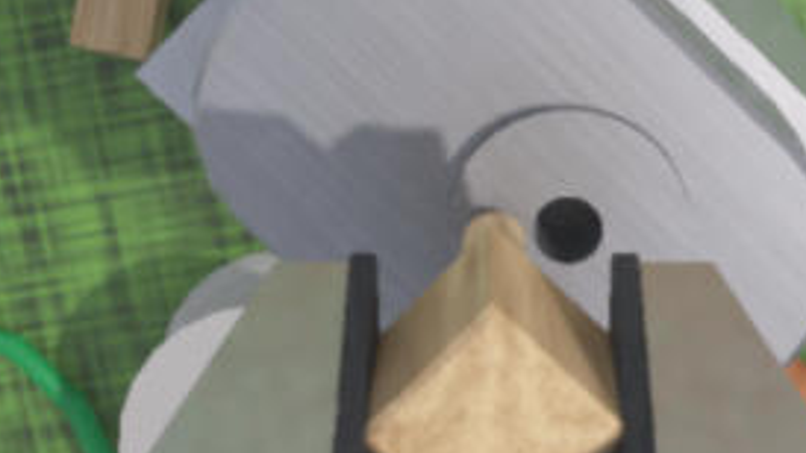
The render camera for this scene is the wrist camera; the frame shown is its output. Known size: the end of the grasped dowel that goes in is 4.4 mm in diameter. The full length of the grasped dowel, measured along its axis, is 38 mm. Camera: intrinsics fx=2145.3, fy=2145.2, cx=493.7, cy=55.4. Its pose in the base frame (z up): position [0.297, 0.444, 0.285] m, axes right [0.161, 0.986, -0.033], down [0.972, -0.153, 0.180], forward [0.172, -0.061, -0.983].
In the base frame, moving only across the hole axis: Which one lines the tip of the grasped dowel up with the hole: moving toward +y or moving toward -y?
+y
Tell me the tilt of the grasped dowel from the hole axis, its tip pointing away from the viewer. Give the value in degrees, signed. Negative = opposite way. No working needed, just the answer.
0
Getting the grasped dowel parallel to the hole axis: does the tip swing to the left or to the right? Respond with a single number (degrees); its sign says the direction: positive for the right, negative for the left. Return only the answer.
2
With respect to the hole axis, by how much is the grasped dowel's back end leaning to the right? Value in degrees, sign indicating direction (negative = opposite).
2
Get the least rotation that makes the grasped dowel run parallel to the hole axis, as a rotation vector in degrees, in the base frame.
[2, -1, 0]
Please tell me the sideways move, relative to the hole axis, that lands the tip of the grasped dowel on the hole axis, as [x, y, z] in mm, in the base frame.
[0.3, 5.2, 0.0]
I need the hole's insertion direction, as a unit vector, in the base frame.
[0.00, 0.00, -1.00]
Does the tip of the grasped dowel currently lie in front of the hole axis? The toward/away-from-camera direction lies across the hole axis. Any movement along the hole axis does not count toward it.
No
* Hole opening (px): (568, 230)
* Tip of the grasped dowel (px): (494, 242)
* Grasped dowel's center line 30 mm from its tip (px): (494, 386)
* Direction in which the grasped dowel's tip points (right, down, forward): [0.00, -0.18, 0.98]
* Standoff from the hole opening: 1 mm
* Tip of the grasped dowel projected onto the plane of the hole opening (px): (494, 237)
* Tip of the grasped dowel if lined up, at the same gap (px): (568, 235)
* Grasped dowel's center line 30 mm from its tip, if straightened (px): (476, 384)
